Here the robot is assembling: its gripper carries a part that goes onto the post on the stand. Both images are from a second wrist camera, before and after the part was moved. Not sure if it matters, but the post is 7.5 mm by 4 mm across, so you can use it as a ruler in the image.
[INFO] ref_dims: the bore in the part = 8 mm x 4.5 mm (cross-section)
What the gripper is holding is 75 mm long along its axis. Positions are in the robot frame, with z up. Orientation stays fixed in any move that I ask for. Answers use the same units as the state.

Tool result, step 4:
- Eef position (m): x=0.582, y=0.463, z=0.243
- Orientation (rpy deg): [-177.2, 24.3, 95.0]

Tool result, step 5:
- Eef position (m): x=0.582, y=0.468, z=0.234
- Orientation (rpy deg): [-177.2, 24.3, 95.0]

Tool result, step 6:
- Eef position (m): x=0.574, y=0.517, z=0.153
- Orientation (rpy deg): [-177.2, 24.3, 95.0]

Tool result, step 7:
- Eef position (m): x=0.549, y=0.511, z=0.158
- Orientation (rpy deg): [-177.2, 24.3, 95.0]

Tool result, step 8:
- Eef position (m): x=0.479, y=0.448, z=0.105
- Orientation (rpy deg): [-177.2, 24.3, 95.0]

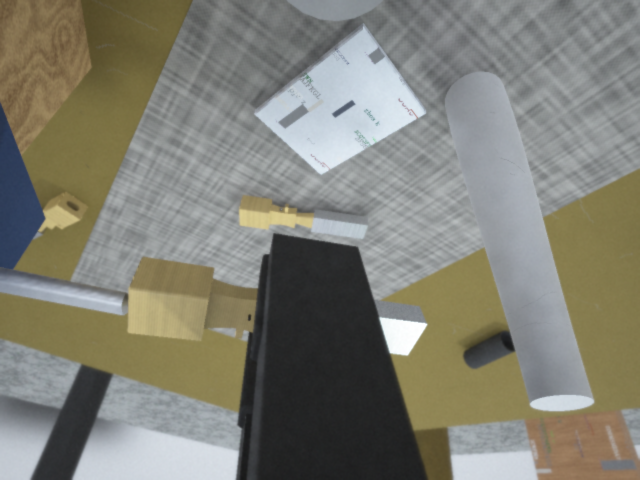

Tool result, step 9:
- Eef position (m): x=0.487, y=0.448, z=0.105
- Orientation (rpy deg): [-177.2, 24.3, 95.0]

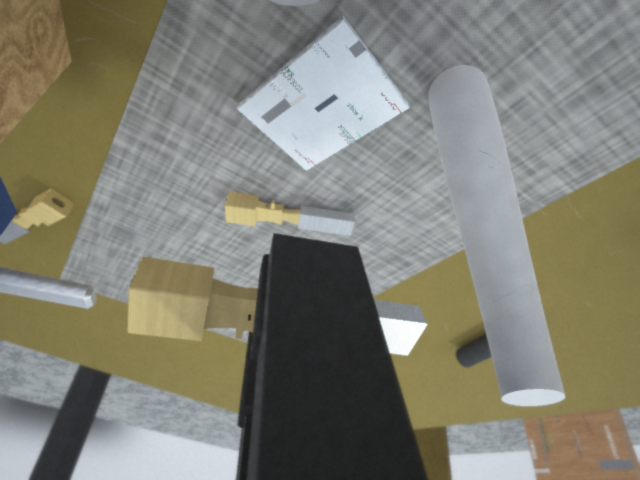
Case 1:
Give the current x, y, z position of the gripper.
x=0.487, y=0.448, z=0.105
